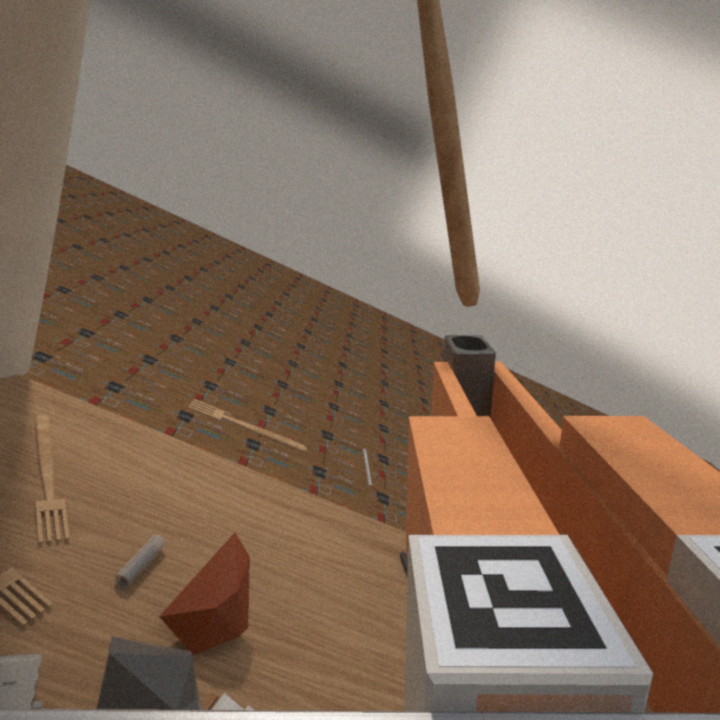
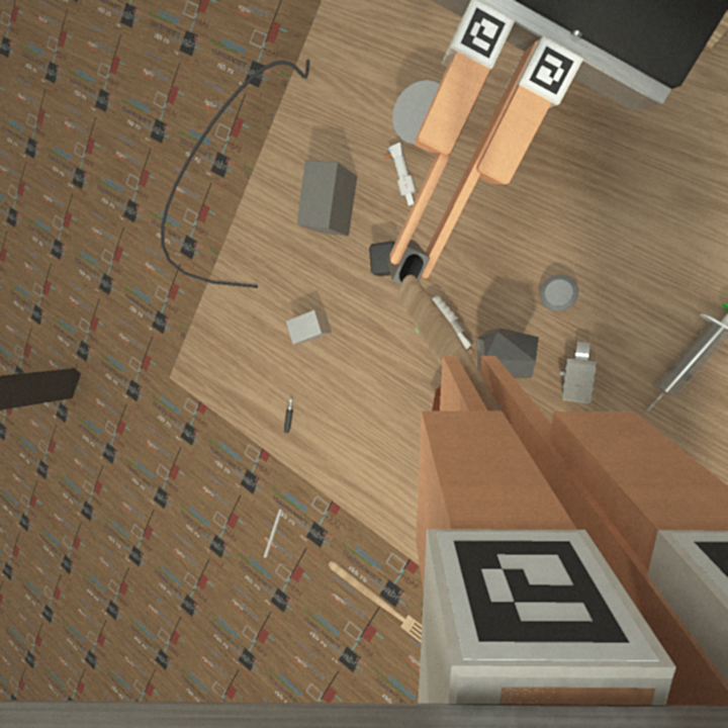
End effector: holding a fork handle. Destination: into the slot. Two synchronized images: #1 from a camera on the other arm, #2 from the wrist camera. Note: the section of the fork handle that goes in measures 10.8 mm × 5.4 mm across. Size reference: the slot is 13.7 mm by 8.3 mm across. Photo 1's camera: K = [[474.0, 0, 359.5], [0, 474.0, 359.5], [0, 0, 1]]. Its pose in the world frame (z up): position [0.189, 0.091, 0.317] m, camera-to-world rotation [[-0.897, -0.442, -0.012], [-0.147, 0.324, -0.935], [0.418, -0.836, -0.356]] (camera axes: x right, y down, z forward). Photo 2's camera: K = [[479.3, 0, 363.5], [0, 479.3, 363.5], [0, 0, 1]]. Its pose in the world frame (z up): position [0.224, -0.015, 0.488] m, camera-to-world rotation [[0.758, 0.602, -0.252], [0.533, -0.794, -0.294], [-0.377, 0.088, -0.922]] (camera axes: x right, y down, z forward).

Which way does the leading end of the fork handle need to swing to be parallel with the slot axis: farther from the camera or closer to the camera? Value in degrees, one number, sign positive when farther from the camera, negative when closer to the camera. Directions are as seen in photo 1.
1

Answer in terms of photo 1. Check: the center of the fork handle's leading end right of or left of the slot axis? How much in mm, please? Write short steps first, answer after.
Leading end at [469, 304], slot at [469, 342]
Gap along the axis ≈ 9.1 mm
Pushed straight in, it lands at [467, 336]
Its miss has a component of 2.0 px left
Scale that way ≈ 3.77 px/mm
Offset = 2.0 / 3.77 = 0.5 mm
Answer: 0.5 mm left

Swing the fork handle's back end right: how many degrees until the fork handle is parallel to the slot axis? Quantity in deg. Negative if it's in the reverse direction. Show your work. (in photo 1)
Leading end at [469, 304]
50 mm back along its center line: [442, 103]
If it were straight, that would be at [483, 96]
The difference has a component of 41.7 px left
At about 4.26 px/mm, that's 41.7 / 4.26 = 9.8 mm
Its back end leans asin(9.8 / 50) = 11° that way, so its leading end points right
Answer: 11

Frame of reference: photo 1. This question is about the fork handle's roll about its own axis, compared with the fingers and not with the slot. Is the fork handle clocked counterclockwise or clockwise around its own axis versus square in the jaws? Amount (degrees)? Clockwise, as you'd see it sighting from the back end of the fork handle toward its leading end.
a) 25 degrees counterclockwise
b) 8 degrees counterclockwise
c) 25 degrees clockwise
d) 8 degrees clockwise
c

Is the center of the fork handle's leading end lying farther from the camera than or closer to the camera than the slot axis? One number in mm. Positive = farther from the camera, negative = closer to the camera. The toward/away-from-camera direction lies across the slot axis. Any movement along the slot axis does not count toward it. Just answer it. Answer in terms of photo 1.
5.6

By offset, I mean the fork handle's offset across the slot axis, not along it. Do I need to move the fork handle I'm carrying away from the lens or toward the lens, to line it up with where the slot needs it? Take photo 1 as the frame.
I need to move it toward the lens.

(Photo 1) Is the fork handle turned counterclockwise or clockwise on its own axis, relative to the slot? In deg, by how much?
0 degrees

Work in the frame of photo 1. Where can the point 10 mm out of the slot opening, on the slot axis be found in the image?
[471, 305]

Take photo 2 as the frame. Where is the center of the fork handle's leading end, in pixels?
[405, 284]

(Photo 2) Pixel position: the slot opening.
[411, 269]

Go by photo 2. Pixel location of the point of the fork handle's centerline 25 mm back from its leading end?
[419, 305]

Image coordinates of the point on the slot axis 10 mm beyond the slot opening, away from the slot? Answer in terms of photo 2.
[412, 273]

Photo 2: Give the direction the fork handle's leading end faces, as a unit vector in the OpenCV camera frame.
[-0.13, -0.46, 0.88]

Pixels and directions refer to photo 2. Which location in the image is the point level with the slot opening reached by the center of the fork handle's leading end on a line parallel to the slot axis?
[403, 280]

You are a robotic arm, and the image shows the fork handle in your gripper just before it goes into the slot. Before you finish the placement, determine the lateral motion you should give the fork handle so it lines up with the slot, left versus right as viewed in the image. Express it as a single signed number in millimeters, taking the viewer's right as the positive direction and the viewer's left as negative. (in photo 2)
+2.9 mm

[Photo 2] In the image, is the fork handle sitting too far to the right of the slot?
No
